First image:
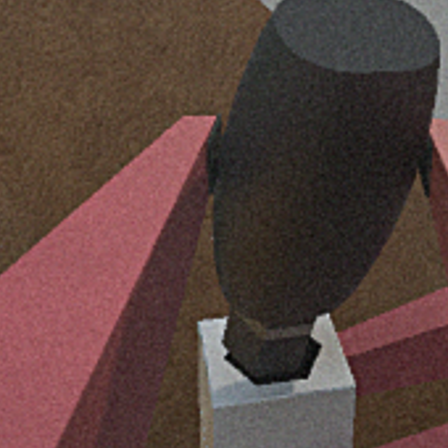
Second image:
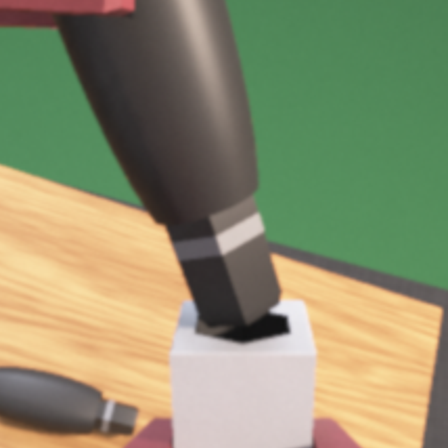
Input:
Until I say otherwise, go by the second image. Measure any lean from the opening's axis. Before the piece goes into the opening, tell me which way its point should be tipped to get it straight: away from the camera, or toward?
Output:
Toward
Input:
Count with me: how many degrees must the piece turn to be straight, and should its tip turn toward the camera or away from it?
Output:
6 degrees, toward the camera.
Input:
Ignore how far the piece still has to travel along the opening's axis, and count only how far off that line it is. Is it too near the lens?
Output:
No
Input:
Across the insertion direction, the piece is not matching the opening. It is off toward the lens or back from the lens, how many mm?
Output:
Back from the lens, 2.3 mm.
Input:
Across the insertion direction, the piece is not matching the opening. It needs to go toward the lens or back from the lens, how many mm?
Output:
Toward the lens, 2.3 mm.
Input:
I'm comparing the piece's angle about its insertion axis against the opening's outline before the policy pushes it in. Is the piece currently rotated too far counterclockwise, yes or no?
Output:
Yes.
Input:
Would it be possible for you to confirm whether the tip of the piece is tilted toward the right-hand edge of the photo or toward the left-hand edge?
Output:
It is tilted toward the right-hand edge.
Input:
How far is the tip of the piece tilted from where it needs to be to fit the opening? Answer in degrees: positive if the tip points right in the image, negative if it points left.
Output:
+17°
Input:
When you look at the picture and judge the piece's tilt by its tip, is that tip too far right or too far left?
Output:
The tip is too far right.
